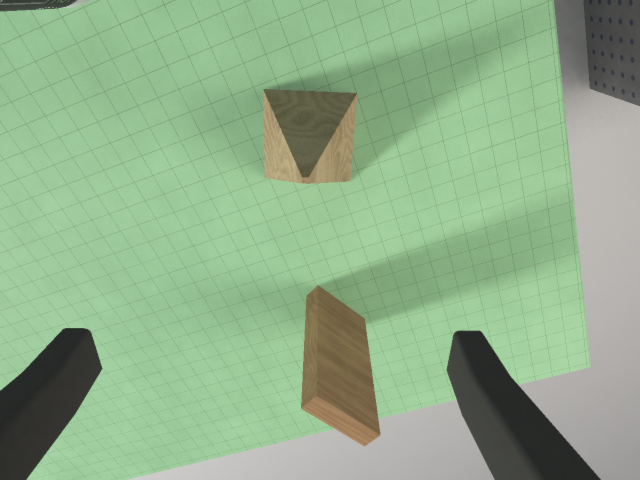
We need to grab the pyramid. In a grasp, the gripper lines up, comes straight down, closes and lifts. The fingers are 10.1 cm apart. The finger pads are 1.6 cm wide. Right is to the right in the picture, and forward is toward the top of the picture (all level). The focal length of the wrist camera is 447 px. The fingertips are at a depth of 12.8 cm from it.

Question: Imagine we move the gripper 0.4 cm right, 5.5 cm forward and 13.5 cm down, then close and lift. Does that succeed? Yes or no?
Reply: No

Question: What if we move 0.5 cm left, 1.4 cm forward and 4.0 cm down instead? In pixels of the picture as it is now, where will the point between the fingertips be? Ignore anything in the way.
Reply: [267, 241]

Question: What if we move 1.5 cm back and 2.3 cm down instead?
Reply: [282, 338]

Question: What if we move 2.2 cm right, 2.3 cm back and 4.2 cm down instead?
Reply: [342, 322]

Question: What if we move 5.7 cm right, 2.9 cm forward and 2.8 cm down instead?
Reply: [461, 218]

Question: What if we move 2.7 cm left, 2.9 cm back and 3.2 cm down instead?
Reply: [215, 351]

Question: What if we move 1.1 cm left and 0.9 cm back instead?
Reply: [238, 374]

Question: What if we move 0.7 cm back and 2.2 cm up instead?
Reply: [266, 434]

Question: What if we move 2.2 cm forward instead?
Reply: [269, 287]
